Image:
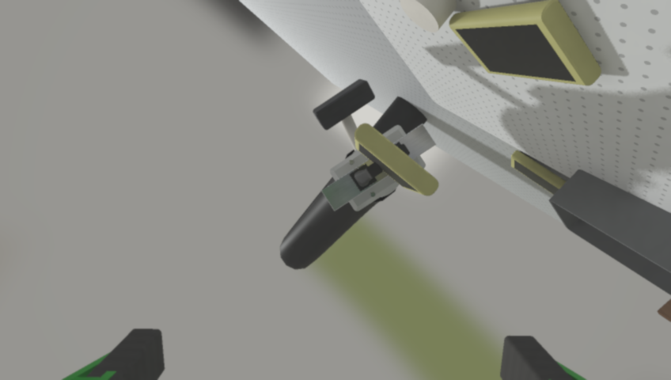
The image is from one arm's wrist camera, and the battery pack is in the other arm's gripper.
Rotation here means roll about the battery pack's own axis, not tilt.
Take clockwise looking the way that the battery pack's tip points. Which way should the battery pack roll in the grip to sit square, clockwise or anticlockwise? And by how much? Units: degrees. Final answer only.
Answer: Anticlockwise, 17°
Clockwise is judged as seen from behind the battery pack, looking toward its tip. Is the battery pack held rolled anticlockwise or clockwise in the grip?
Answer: Clockwise
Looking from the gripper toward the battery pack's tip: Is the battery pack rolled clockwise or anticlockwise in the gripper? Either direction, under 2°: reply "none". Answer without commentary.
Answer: Clockwise
